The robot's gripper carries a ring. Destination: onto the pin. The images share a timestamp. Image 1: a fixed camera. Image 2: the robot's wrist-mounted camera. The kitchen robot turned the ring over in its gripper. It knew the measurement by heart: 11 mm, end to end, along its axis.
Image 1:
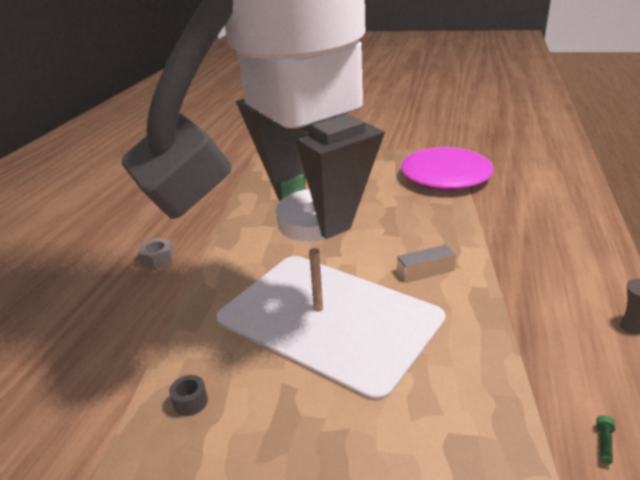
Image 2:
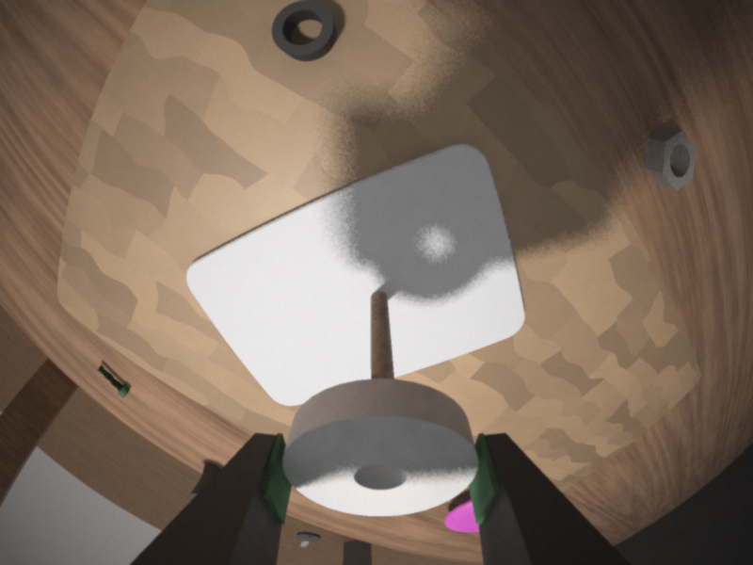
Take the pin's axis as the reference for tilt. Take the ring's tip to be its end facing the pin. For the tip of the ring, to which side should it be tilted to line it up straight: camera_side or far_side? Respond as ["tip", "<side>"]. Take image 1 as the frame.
["tip", "camera_side"]
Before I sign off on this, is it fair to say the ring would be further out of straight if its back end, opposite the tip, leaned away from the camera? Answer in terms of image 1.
No
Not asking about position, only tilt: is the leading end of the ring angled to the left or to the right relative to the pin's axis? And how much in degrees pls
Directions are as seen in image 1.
Right, 1 deg
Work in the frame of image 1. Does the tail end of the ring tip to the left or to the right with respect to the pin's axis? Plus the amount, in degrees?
Left, 1 deg
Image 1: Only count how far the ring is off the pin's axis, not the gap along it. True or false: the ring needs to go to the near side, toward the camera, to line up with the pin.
False
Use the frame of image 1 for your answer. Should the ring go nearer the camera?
No
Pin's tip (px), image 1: [314, 250]
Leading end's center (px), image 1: [313, 221]
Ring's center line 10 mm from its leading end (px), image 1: [311, 208]
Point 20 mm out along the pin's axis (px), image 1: [312, 225]
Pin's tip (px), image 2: [382, 380]
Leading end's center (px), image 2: [380, 442]
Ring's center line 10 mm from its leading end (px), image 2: [380, 474]
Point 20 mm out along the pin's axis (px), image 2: [384, 432]
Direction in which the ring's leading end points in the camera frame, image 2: [0.01, -0.44, 0.90]
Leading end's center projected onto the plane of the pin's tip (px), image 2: [378, 380]
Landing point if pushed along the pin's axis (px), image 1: [315, 251]
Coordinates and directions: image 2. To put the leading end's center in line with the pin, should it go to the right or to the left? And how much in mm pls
Right, 1.2 mm
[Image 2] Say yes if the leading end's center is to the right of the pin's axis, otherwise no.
No
